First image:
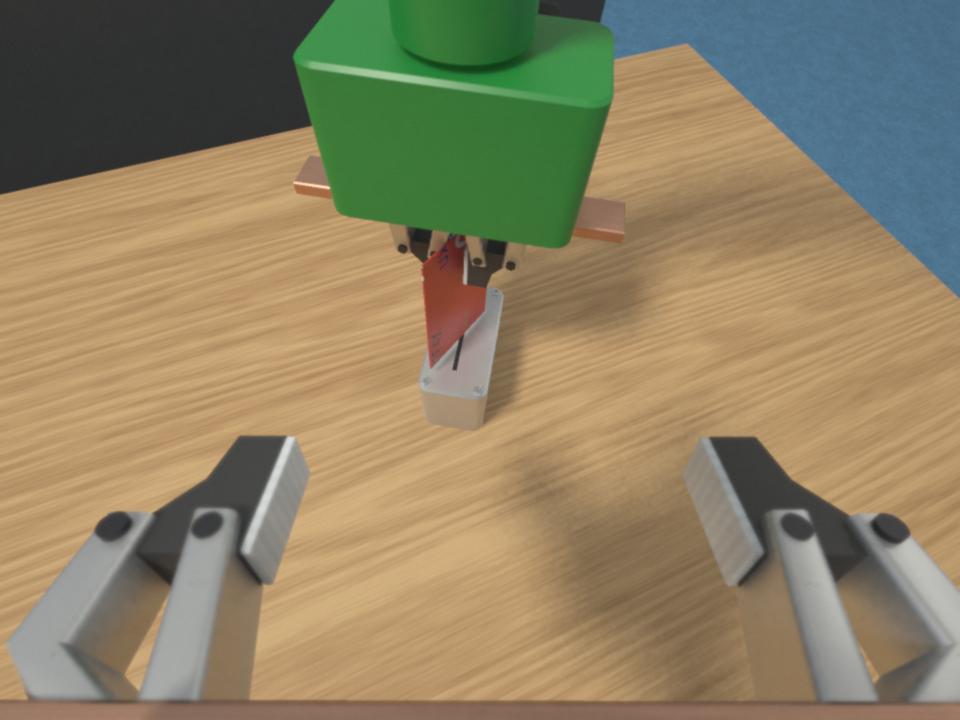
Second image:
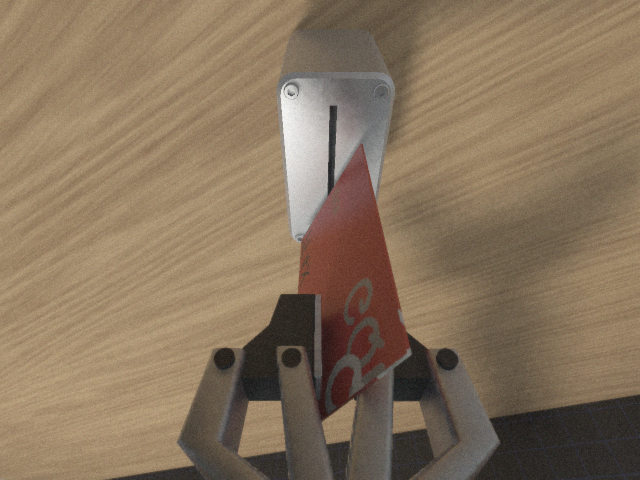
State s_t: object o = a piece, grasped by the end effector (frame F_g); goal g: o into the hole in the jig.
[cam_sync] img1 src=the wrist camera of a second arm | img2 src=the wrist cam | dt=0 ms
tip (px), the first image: (458, 338)
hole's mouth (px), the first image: (462, 331)
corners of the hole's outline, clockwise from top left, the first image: (468, 295), (472, 295), (456, 370), (452, 370)
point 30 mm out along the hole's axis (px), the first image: (463, 304)
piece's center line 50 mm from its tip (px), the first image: (459, 284)
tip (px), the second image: (328, 197)
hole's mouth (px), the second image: (331, 172)
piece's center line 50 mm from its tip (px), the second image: (331, 287)
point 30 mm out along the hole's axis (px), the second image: (333, 219)
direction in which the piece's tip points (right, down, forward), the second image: [0.00, -0.66, 0.75]
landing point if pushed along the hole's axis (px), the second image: (328, 189)
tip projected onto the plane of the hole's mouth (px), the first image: (458, 343)
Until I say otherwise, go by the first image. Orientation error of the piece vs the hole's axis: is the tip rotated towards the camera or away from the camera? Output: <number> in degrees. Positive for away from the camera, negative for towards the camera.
-4
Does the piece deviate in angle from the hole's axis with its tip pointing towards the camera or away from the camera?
towards
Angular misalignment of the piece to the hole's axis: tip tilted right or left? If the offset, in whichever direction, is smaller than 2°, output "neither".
neither
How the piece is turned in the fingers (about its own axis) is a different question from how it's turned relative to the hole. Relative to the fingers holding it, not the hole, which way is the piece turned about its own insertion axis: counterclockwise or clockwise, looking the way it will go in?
Clockwise
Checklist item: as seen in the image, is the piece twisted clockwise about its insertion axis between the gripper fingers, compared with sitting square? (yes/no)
Yes
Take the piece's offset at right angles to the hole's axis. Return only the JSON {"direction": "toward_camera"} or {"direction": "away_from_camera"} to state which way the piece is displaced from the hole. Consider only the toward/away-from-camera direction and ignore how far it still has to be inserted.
{"direction": "toward_camera"}
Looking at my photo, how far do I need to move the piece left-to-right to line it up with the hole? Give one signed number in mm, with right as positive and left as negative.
+3 mm
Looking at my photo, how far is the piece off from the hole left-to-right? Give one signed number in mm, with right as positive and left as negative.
-3 mm
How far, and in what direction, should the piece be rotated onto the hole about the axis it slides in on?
26 degrees counterclockwise
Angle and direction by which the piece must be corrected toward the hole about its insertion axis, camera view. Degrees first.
26° counterclockwise
